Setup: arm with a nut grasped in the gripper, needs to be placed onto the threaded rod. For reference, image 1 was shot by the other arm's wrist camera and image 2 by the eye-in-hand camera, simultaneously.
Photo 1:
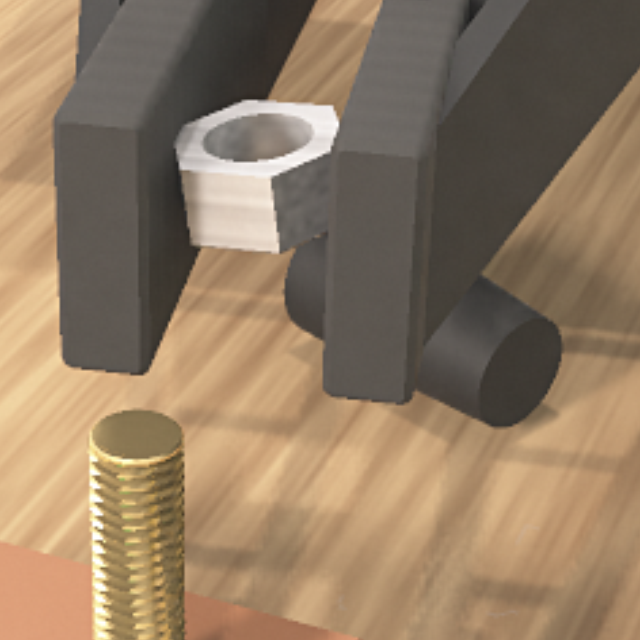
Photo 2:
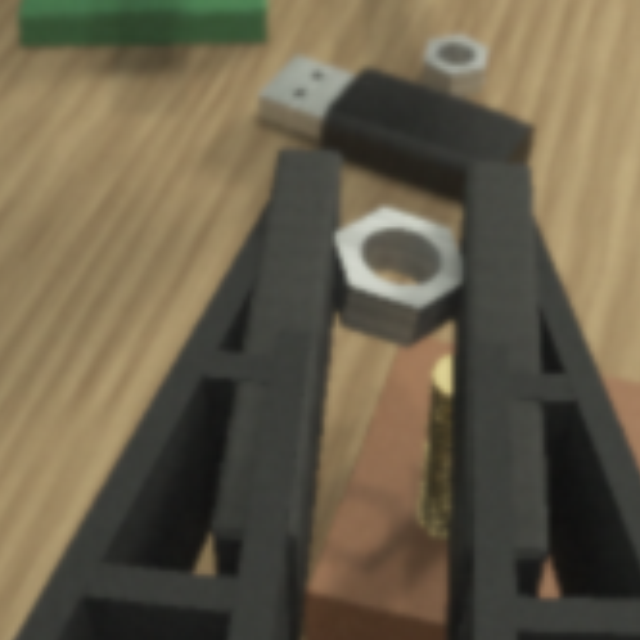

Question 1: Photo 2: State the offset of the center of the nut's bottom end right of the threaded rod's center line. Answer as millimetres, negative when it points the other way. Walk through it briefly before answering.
Bottom at [389, 300], threaded rod at [464, 375]
Gap along the axis ≈ 13.7 mm
Pushed straight on, it lands at [383, 408]
Its miss has a component of 77.9 px left
Scale that way ≈ 11.29 px/mm
Offset = 77.9 / 11.29 = 6.9 mm
So: -6.9

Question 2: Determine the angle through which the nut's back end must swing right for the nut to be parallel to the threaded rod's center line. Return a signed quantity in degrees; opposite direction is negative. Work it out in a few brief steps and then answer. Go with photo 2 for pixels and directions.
Bottom at [389, 300]
10 mm back along its center line: [413, 210]
If it were straight, that would be at [395, 208]
The difference has a component of 17.7 px right
At about 13.15 px/mm, that's 17.7 / 13.15 = 1.3 mm
Its back end leans asin(1.3 / 10) = 7° that way, so its bottom points left
So: -7

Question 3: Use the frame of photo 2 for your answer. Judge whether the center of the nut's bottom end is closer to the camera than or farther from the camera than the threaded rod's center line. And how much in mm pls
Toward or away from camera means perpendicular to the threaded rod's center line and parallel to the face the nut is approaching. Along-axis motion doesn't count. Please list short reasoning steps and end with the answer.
Photo 2: bottom at [389, 300], threaded rod at [464, 375]
Photo 1: bottom at [268, 214], threaded rod at [136, 434]
Let g be the gap along the axis, d the offset away from photo 2's camera, and s the offset to the right in photo 2
s ≈ -6.9 mm
In photo 2 it looks 5.3 mm out along the axis: 0.67 g + 0.75 d + 0.03 s = 5.3
In photo 1 it looks 12.8 mm out along the axis: 0.83 g - 0.54 d + 0.15 s = 12.8
Solving: g = 13.6 mm, d = -4.8 mm
So: Closer, 4.8 mm
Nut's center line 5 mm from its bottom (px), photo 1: [258, 138]
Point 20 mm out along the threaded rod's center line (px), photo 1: [131, 141]
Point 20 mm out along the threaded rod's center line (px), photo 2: [484, 211]
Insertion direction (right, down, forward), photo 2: [-0.07, 0.84, 0.54]
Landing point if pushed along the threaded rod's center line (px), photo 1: [264, 406]
